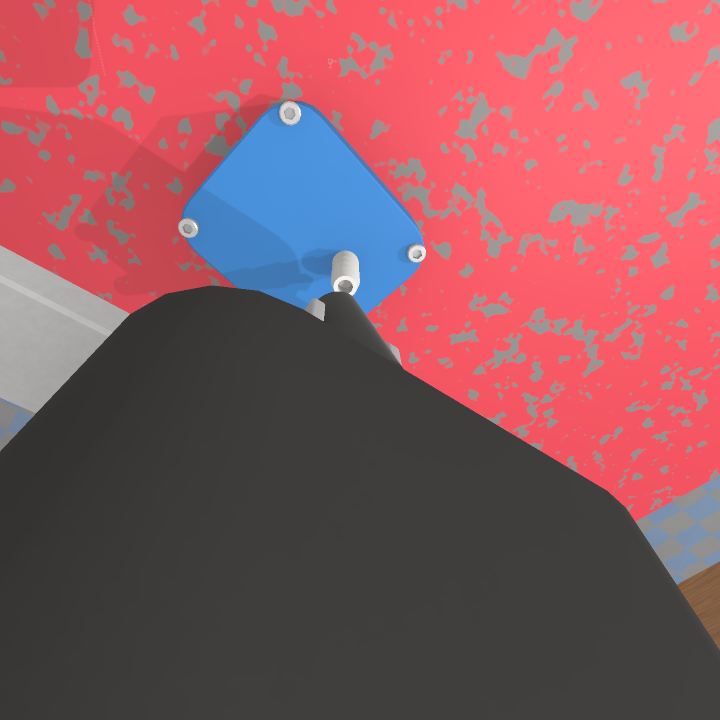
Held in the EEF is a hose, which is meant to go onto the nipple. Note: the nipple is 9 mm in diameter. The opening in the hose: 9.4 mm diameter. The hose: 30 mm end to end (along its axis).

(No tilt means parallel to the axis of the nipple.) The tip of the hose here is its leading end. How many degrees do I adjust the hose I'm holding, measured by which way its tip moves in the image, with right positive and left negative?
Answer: 20°
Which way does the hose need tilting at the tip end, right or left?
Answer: Right
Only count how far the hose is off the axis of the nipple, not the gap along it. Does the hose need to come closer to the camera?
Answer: Yes.
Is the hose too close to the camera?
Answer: No.
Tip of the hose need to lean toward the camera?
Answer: No
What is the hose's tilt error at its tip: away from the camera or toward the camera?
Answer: The tip is off by 7° toward the camera.
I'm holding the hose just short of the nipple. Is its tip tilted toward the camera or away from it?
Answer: Toward the camera.
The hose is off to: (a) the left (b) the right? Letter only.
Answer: a
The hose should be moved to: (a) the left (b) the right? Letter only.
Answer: b
